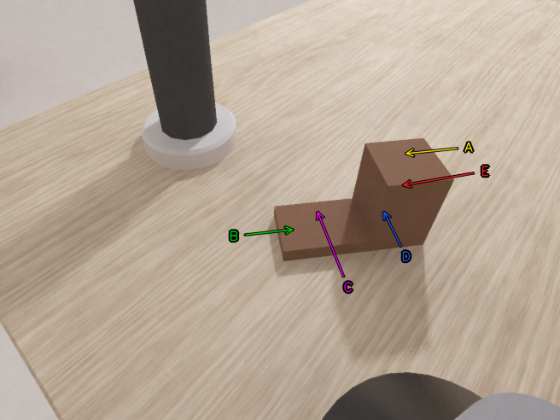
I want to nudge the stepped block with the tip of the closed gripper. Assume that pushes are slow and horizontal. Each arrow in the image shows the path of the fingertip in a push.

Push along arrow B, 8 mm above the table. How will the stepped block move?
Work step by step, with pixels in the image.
The push goes from [245, 234] to [292, 229].
In the image, it goes mostly right.
The center of mass is at [379, 202]. Projected to the push's height, it's at [373, 220].
The push's line passes through the center of mass.
Pushing right, through the center of mass, slides it with almost no turn.
Answer: It slides along with almost no turn.
